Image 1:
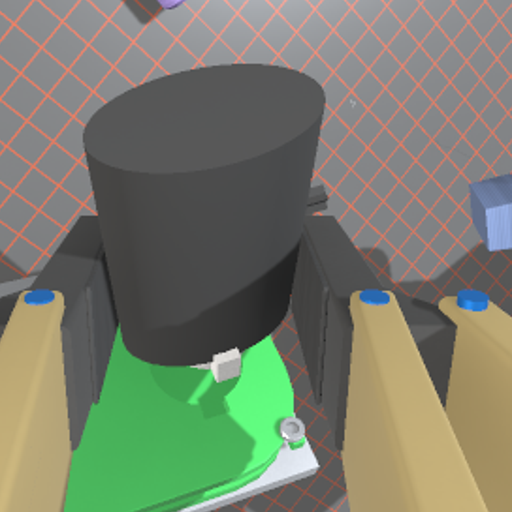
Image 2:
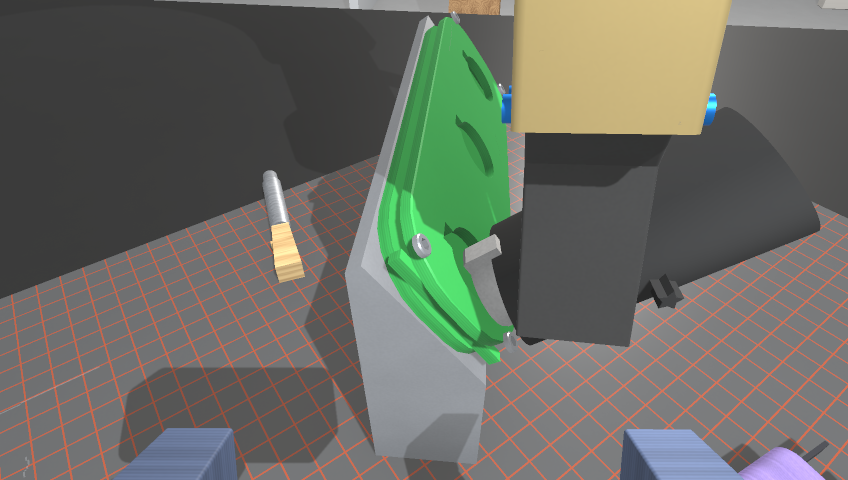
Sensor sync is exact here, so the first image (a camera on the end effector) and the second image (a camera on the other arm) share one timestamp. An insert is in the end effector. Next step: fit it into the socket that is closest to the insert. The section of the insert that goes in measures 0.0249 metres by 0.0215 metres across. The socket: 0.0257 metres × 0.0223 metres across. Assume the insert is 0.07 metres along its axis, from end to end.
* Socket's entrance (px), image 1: [196, 360]
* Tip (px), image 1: [207, 331]
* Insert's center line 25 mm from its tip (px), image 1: [207, 272]
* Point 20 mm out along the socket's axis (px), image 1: [203, 315]
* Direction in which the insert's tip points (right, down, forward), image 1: [0.00, 0.61, 0.79]
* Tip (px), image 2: [489, 290]
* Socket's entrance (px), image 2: [474, 264]
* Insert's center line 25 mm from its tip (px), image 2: [575, 251]
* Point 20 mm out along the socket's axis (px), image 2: [540, 236]
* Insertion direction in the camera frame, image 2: [-0.81, 0.38, 0.45]
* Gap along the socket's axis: 1.1 mm
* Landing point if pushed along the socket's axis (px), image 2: [486, 291]
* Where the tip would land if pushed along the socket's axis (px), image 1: [206, 333]
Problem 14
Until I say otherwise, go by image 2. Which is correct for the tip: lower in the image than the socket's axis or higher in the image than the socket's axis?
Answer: Lower
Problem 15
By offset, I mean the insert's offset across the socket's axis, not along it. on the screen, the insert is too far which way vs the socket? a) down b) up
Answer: a
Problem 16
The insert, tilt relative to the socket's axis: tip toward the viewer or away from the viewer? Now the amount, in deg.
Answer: 4° toward
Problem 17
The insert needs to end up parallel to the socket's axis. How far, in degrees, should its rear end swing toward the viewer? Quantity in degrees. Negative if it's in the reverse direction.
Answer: 4
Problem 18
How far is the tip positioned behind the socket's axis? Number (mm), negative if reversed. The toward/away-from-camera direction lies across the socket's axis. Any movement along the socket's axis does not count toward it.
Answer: 0.4
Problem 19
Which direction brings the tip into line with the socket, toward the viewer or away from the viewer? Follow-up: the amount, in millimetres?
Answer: 0.4 mm toward
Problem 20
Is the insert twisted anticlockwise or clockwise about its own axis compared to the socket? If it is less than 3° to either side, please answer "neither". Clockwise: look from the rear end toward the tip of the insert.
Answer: neither
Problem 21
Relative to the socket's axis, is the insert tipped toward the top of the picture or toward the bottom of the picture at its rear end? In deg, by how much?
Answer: 3° up
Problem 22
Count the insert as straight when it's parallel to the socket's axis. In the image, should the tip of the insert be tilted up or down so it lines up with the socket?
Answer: up
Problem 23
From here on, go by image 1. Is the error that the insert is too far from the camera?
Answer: Yes
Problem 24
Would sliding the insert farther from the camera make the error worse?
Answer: Yes
